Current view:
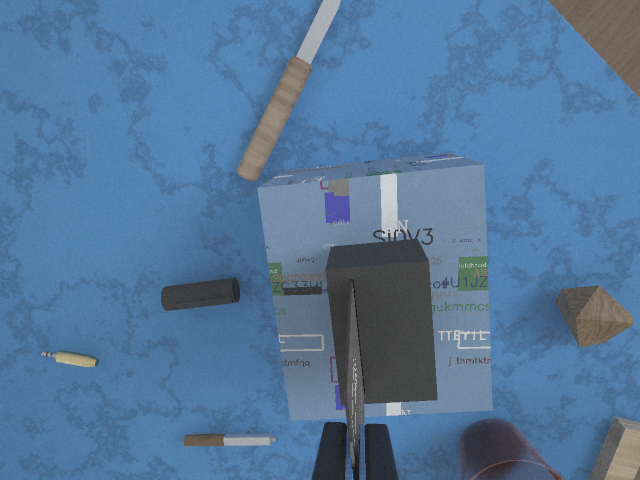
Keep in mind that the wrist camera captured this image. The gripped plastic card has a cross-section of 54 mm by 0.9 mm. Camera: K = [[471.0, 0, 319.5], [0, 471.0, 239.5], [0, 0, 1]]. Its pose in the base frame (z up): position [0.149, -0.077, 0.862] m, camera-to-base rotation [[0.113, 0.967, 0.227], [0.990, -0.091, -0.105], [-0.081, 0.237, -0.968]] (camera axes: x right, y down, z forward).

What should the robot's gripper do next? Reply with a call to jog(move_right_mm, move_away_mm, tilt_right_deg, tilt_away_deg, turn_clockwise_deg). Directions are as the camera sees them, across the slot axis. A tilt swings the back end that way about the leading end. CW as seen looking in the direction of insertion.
jog(0.1, -0.1, 0, 0, 0)
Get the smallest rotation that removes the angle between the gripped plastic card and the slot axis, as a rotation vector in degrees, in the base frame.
[0, 0, 0]
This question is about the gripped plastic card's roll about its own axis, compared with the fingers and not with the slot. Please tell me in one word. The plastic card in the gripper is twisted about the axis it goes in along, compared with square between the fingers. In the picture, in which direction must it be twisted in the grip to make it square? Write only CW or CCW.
CW
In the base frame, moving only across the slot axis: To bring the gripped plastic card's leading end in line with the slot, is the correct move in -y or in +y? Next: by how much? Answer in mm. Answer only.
0.1 mm +y
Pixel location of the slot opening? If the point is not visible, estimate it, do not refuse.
[357, 338]
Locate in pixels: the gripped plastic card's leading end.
[357, 338]
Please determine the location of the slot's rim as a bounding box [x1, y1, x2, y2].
[350, 281, 364, 391]
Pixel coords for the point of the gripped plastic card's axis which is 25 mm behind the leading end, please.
[357, 367]
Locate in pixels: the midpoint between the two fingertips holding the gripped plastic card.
[355, 442]
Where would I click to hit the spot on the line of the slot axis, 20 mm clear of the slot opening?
[357, 360]
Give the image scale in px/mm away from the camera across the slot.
2.1
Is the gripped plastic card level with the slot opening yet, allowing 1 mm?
Yes
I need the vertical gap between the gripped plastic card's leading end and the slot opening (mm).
0.2
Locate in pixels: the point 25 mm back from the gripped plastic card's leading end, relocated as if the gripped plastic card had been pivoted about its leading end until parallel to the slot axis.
[357, 367]
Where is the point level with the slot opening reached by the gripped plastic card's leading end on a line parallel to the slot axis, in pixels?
[357, 338]
